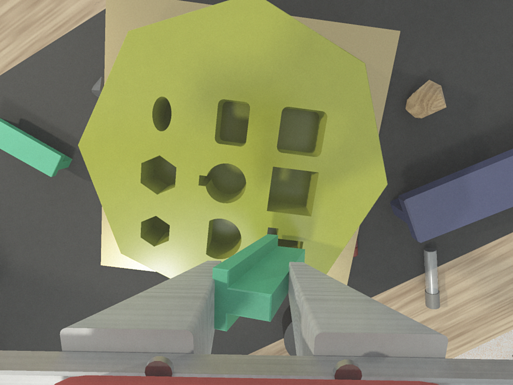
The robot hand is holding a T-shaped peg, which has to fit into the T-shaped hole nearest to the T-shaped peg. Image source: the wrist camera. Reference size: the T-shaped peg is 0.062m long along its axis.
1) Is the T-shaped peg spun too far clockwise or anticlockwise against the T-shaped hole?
anticlockwise

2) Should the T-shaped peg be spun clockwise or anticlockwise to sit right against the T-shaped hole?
clockwise

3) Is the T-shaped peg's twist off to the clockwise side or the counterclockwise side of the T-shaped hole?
counterclockwise

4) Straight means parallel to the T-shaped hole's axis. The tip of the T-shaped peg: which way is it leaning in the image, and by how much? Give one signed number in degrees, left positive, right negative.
-15°

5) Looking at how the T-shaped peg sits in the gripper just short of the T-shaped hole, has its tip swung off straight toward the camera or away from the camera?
Its tip has swung 14° away from the camera.

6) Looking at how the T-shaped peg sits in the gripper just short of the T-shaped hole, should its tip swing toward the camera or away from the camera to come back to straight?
Its tip should swing 14° toward the camera.
